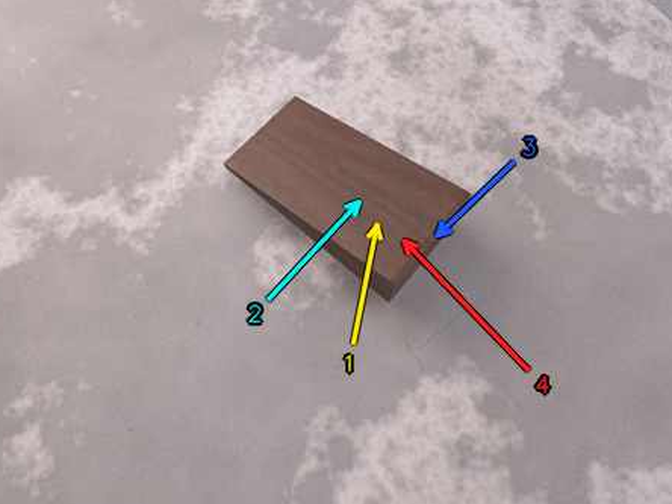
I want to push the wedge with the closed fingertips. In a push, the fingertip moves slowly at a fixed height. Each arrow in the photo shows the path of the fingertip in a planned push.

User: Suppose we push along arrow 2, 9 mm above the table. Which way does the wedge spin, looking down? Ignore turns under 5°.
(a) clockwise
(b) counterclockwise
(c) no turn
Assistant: c
